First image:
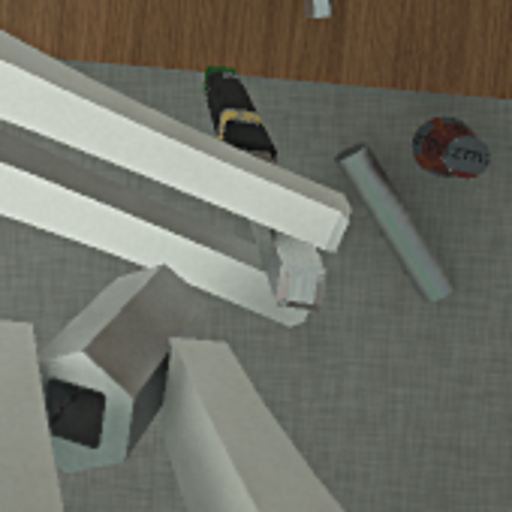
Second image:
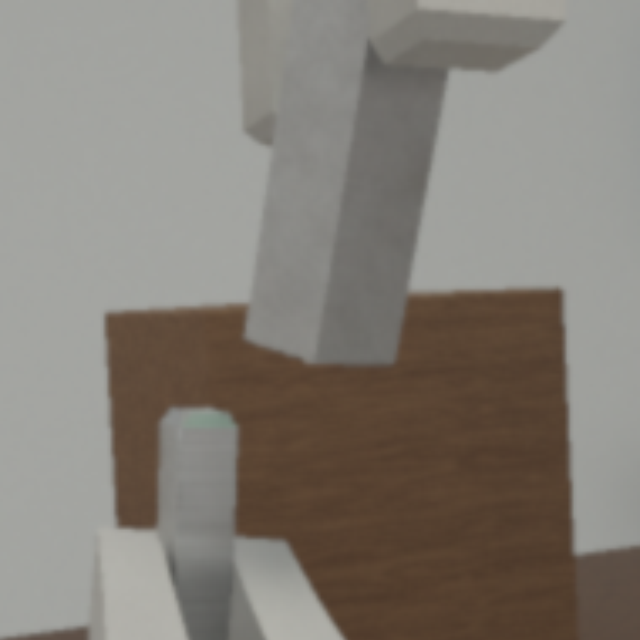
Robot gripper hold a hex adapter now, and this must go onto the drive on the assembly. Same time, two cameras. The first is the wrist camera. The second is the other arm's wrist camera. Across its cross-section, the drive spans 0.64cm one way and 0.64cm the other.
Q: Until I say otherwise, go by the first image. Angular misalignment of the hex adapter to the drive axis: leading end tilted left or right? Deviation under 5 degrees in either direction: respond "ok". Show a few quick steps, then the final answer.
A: Leading end at [158, 312]
30 mm back along its center line: [89, 394]
If it were straight, that would be at [160, 411]
The difference has a component of 67.2 px left
At about 8.86 px/mm, that's 67.2 / 8.86 = 7.6 mm
Its back end leans asin(7.6 / 30) = 15° that way, so its leading end points right
So: Right

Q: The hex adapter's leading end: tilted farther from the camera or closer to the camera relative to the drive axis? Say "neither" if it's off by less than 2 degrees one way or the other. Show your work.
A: Leading end at [158, 312]
30 mm back along its center line: [89, 394]
If it were straight, that would be at [160, 411]
The difference has a component of 22.2 px closer to the camera
At about 8.41 px/mm, that's 22.2 / 8.41 = 2.6 mm
Its back end leans asin(2.6 / 30) = 5° that way, so its leading end points farther from the camera
So: Farther

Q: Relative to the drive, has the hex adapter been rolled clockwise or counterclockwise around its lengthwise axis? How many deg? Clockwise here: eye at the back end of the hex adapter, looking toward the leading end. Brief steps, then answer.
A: Across its leading end, its midline runs from [114, 301] to [203, 324]
Matched to the drive, that would run from [114, 301] to [203, 324]
So it's rolled about 0°
So: 0 degrees

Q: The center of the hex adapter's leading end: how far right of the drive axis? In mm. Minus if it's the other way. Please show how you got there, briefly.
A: Leading end at [158, 312], drive at [302, 290]
Gap along the axis ≈ 8.1 mm
Pushed straight on, it lands at [158, 292]
Its miss has a component of 141.7 px left
Scale that way ≈ 7.11 px/mm
Offset = 141.7 / 7.11 = 19.9 mm
So: -19.9
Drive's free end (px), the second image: [198, 410]
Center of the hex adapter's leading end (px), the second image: [321, 342]
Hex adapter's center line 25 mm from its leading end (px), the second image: [369, 54]
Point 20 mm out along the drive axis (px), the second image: [205, 218]
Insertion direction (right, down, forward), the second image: [-0.03, 1.00, 0.04]
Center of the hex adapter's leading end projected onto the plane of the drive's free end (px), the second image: [317, 433]

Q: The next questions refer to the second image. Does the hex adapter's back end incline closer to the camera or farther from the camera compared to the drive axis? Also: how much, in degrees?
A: Closer, 14 degrees

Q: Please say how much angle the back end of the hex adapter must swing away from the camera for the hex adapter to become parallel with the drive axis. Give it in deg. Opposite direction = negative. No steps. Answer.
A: +14
